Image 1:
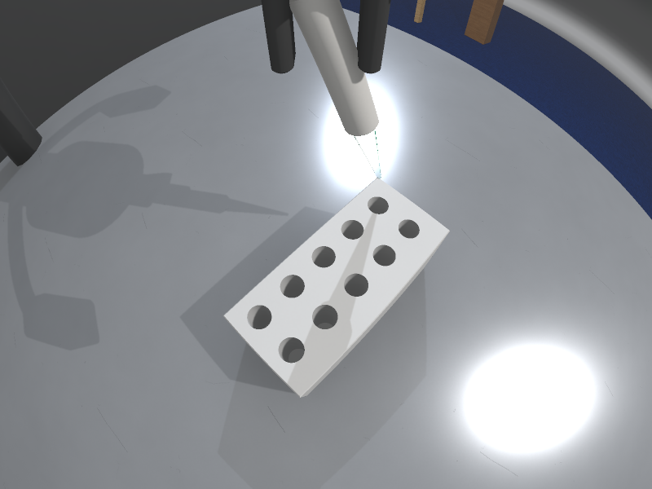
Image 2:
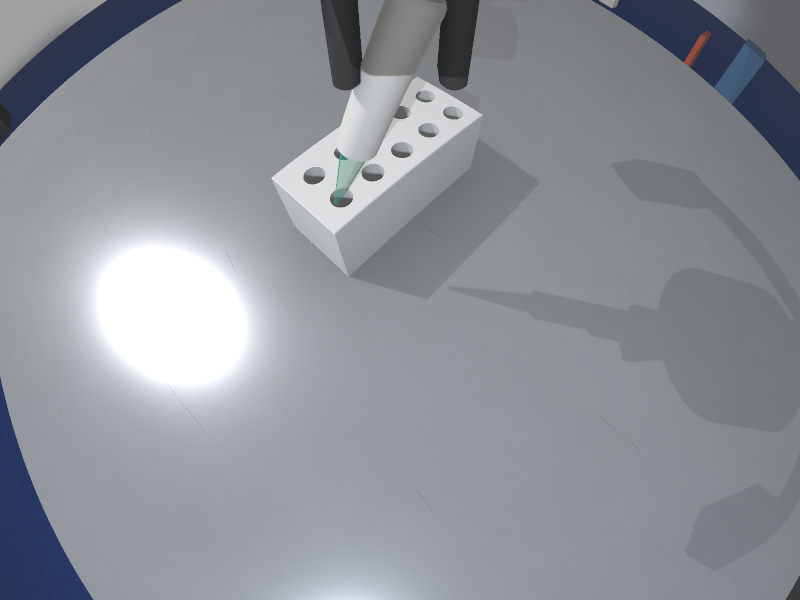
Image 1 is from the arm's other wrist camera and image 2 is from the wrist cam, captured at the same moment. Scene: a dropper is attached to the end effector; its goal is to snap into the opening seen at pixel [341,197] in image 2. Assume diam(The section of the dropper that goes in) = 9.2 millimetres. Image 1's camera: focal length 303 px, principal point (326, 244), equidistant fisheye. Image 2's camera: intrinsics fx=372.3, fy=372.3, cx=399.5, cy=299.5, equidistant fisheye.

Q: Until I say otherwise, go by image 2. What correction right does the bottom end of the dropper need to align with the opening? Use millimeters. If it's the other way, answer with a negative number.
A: 2.4
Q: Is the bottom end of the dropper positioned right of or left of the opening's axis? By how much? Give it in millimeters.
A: Left, 2.4 mm
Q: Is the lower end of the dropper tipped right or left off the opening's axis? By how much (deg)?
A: Left, 19°
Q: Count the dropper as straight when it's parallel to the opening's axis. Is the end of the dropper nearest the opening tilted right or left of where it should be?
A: left
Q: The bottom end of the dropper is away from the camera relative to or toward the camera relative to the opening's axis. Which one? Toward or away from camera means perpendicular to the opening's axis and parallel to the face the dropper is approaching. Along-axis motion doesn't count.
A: Toward
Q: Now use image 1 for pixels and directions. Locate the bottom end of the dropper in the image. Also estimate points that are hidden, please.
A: (379, 177)
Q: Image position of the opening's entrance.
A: (378, 205)
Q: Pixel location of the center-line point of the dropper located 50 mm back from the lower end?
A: (347, 85)
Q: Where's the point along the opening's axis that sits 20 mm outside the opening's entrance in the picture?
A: (385, 176)
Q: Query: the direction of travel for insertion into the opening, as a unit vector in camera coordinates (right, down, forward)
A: [0.00, 0.46, 0.89]
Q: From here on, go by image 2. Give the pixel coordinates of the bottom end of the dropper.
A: (336, 202)
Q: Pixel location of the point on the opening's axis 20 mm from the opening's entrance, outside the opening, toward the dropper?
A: (334, 166)
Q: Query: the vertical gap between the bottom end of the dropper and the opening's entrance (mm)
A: 9.1 mm
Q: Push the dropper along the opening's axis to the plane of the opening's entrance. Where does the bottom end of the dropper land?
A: (339, 215)
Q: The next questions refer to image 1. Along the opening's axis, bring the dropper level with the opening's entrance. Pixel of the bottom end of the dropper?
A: (376, 189)
